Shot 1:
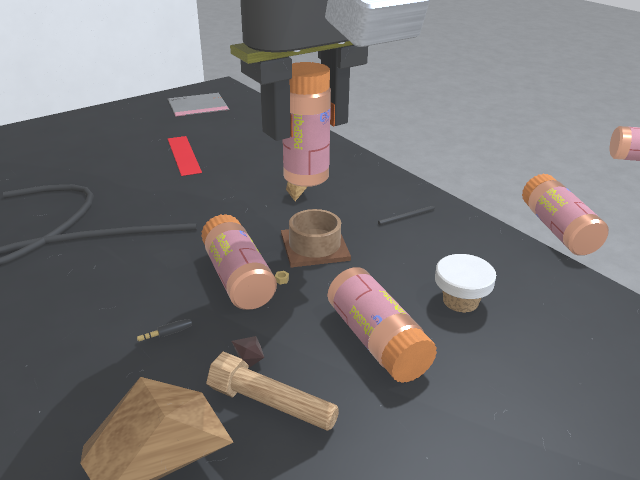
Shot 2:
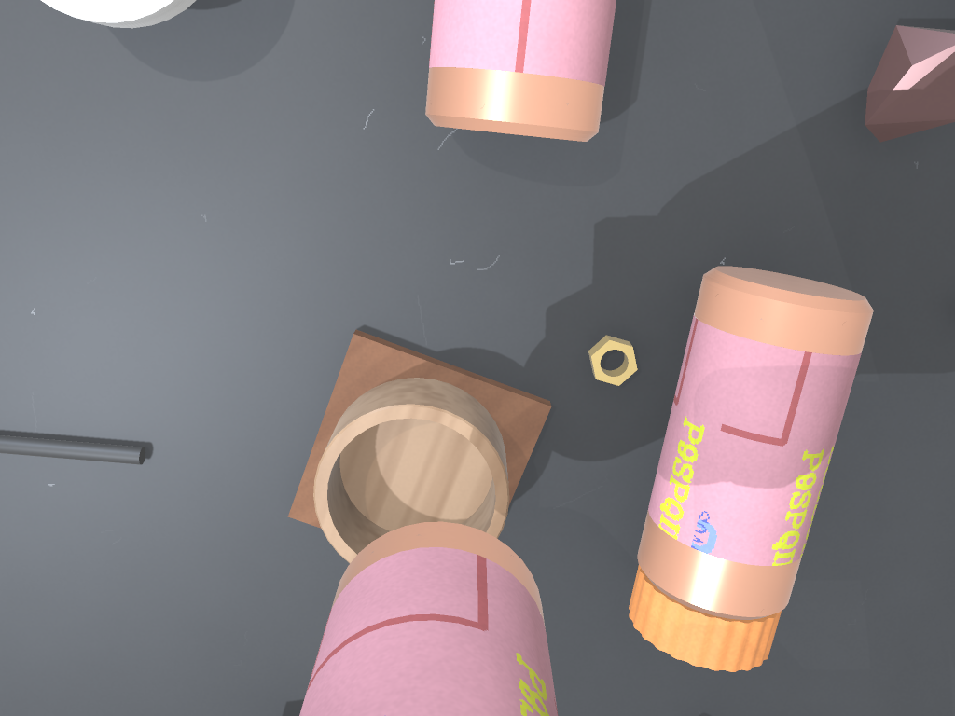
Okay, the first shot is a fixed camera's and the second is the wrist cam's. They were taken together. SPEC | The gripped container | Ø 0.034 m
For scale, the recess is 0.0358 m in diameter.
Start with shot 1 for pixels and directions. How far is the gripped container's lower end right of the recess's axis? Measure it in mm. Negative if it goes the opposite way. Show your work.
Leading end at (306, 177), recess at (315, 222)
Gap along the axis ≈ 41.8 mm
Pushed straight in, it lands at (306, 224)
Its miss has a component of 8.6 px left
Scale that way ≈ 1.26 px/mm
Offset = 8.6 / 1.26 = 6.8 mm
Answer: -6.8
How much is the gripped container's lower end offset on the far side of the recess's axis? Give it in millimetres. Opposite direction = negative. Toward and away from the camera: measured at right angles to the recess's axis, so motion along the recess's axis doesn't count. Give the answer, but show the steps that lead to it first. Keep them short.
Shot 1: leading end at (306, 177), recess at (315, 222)
Shot 2: leading end at (438, 610), recess at (411, 497)
Let g be the gap along the axis, d the offset away from shot 1's camera, and s the offset to the right in shot 1
s ≈ -6.8 mm
In shot 1 it looks 33.8 mm out along the axis: 0.85 g + 0.53 d = 33.8
In shot 2 it looks 17.4 mm out along the axis: 0.42 g + 0.84 d - 0.35 s = 17.4
Solving: g = 41.6 mm, d = -2.9 mm
Answer: -2.9
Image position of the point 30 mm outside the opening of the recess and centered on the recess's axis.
(315, 189)
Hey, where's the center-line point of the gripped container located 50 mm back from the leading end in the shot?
(306, 113)
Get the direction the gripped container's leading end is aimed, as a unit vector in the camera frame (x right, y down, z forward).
[-0.01, 0.83, 0.55]
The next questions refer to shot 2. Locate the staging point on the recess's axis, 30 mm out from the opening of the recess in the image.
(399, 568)
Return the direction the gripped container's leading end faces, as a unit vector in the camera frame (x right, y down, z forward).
[0.00, -0.26, 0.97]
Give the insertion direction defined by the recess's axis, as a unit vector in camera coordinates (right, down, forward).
[0.00, -0.26, 0.97]
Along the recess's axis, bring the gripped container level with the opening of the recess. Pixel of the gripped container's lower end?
(446, 502)
